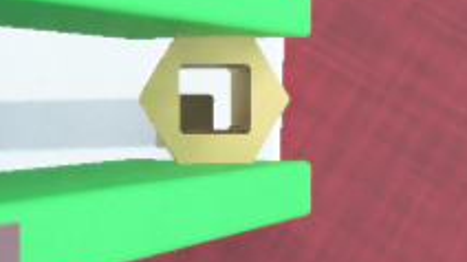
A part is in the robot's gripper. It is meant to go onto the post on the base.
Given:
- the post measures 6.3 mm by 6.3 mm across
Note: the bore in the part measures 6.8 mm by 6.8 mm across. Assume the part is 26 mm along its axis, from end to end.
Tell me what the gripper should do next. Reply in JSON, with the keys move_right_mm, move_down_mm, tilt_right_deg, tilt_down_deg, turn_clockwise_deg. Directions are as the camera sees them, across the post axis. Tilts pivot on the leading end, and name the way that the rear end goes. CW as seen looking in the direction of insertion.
{"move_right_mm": -1.7, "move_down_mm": 2.5, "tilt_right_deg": -3, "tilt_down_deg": -1, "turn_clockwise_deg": 2}

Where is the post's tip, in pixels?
(185, 121)

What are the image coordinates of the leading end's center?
(200, 99)

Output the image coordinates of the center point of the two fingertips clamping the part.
(218, 99)

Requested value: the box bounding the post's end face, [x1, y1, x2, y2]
[155, 92, 214, 150]

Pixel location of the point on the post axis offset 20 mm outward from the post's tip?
(185, 121)

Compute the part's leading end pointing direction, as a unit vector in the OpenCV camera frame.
[-0.24, 0.00, 0.97]

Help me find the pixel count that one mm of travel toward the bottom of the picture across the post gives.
8.8

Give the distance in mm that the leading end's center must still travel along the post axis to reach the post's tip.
Can't tell exactly from nearly end-on: probably 0 to 12 mm. A look from the side would settle it.

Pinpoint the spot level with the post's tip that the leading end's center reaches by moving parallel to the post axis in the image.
(200, 99)
